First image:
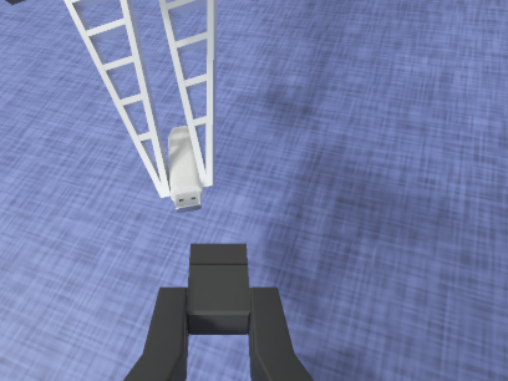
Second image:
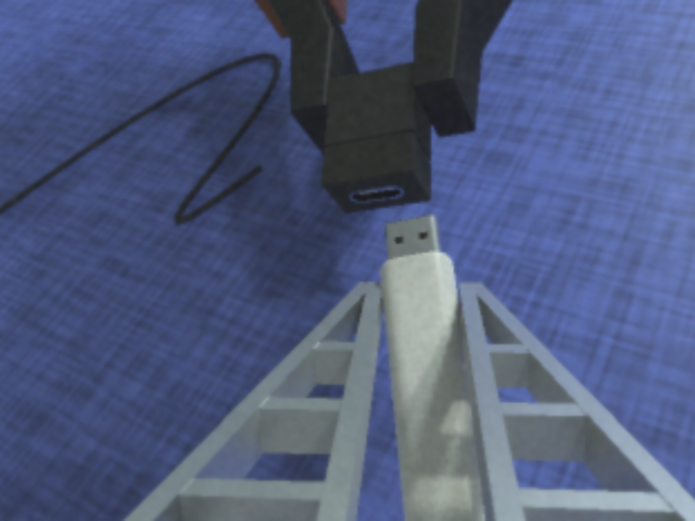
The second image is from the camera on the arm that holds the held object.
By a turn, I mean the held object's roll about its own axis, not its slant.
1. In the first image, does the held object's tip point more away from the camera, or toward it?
Toward
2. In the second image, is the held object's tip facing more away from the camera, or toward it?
Away
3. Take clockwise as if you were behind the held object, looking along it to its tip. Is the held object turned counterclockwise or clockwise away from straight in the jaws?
Counterclockwise
